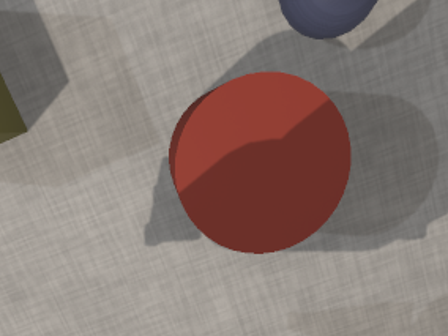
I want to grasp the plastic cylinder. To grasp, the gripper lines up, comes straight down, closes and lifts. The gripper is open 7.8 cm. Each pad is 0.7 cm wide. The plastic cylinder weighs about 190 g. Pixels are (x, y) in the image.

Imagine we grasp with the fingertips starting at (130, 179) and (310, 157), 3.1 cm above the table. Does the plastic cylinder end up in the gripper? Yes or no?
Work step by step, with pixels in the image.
Way in: a finger hits the plastic cylinder at (337, 150).
Answer: No
